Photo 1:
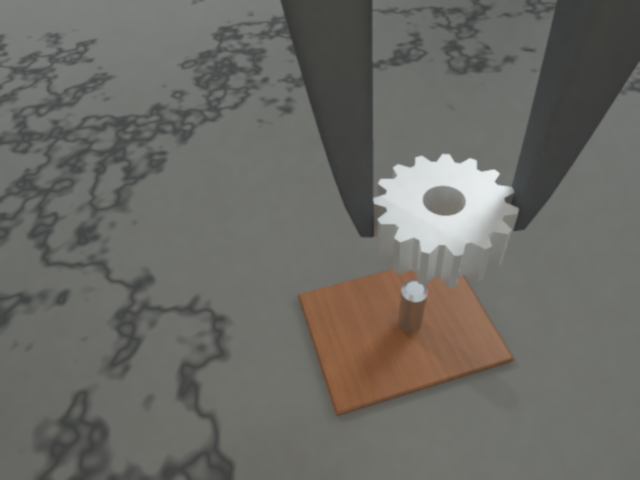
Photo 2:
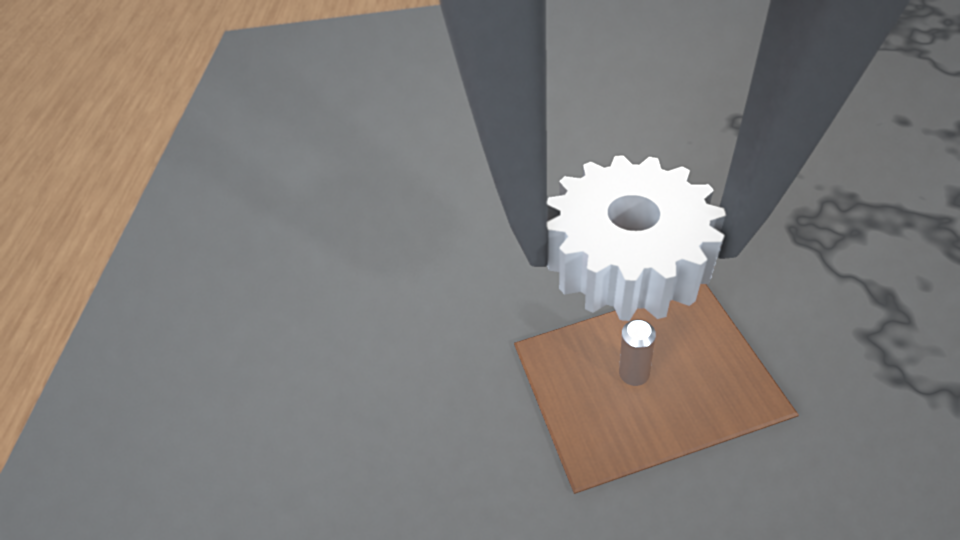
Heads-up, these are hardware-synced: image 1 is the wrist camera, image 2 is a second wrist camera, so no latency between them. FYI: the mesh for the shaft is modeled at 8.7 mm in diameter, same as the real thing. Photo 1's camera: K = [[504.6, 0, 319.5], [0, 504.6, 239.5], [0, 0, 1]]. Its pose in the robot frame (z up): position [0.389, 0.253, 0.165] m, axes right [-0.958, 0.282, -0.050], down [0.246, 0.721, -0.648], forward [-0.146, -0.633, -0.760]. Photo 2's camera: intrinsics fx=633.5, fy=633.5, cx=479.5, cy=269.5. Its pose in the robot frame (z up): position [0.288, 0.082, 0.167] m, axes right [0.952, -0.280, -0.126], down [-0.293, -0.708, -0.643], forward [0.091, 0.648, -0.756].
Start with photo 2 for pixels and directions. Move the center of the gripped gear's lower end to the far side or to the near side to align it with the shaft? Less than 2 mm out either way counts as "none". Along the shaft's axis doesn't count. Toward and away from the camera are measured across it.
none
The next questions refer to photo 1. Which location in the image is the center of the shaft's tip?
(415, 288)
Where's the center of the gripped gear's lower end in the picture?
(439, 233)
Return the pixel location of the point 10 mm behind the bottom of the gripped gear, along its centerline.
(442, 209)
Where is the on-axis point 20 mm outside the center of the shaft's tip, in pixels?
(421, 250)
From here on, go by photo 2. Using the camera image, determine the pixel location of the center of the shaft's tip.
(639, 329)
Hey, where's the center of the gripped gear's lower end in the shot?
(628, 254)
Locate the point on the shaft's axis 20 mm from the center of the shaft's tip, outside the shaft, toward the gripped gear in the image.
(644, 282)
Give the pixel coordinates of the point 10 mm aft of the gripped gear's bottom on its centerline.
(632, 224)
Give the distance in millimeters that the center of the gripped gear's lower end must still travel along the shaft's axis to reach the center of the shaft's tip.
29 mm
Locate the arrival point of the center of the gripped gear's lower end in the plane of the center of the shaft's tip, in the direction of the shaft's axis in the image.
(622, 326)
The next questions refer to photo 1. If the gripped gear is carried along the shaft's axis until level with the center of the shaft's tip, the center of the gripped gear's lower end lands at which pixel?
(428, 291)
